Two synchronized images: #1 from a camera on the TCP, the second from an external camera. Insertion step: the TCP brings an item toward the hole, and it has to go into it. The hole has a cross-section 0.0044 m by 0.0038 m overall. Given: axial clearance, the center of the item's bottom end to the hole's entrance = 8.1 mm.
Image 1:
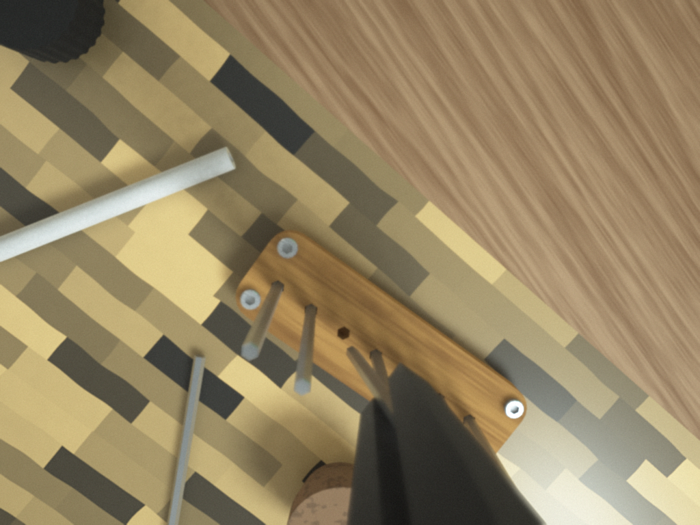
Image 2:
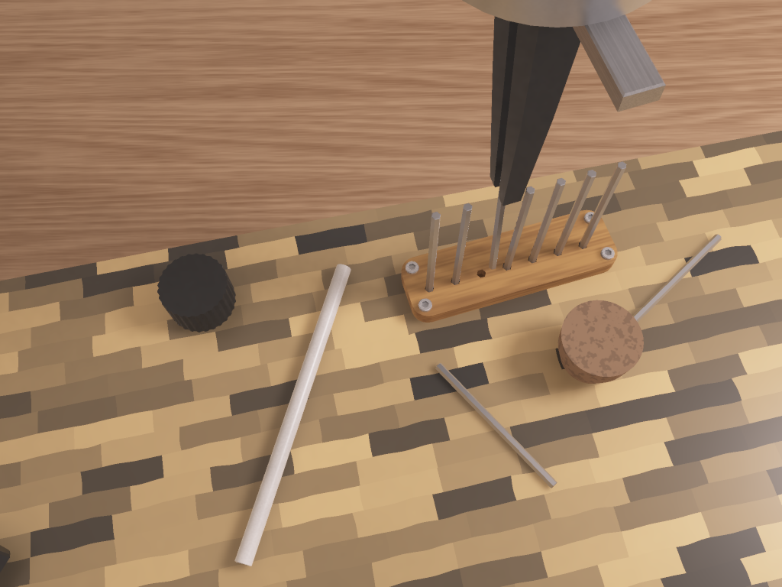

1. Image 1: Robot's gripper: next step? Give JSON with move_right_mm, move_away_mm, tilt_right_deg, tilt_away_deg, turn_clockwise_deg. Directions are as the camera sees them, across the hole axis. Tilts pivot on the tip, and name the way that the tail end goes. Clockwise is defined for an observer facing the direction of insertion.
{"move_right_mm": -1.7, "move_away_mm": -3.8, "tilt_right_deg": -6, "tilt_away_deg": 5, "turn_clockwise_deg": 0}
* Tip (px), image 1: [351, 351]
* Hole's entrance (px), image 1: [343, 333]
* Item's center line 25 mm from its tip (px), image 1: [365, 370]
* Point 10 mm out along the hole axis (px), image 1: [344, 342]
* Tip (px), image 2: [492, 266]
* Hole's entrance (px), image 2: [481, 273]
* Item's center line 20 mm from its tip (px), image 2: [496, 240]
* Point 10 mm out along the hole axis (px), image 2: [483, 264]
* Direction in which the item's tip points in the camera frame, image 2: [0.04, 0.53, 0.85]
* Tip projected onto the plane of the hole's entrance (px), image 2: [490, 274]
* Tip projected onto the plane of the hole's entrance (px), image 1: [350, 344]

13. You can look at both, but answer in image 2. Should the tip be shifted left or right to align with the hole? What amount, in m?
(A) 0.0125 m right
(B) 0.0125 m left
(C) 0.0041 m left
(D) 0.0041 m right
C

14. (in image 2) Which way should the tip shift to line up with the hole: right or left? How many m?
0.0041 m left
